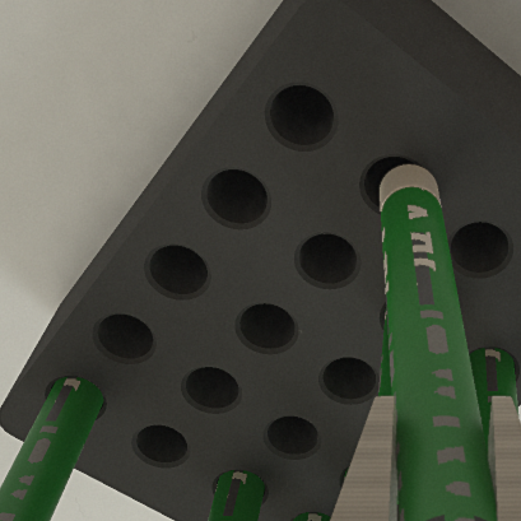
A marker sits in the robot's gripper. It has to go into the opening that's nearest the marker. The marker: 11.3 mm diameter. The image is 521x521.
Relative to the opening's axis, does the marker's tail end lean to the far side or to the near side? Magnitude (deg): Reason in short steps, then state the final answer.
Leading end at [408, 189]
50 mm back along its center line: [425, 325]
If it were straight, that would be at [398, 340]
The difference has a component of 16.3 px to the near side
At about 5.39 px/mm, that's 16.3 / 5.39 = 3.0 mm
Its tail end leans asin(3.0 / 50) = 3° that way, so its leading end points to the far side
Final answer: 3° to the near side

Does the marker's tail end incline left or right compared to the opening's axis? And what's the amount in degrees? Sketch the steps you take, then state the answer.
Leading end at [408, 189]
50 mm back along its center line: [425, 325]
If it were straight, that would be at [398, 340]
The difference has a component of 24.8 px right
At about 6.6 px/mm, that's 24.8 / 6.6 = 3.8 mm
Its tail end leans asin(3.8 / 50) = 4° that way, so its leading end points left
Final answer: 4° right

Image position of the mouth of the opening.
[394, 186]

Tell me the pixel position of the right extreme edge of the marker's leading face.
[432, 191]

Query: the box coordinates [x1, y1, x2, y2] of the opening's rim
[364, 158, 425, 213]

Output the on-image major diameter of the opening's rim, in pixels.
61

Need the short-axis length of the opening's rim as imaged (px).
55

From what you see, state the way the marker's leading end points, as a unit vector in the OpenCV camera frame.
[-0.08, -0.54, 0.84]

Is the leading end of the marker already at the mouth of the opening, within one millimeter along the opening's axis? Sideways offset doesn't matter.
Yes

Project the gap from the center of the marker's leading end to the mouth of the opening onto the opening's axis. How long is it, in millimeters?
0.6 mm

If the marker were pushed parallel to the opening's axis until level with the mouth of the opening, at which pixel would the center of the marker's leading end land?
[408, 188]
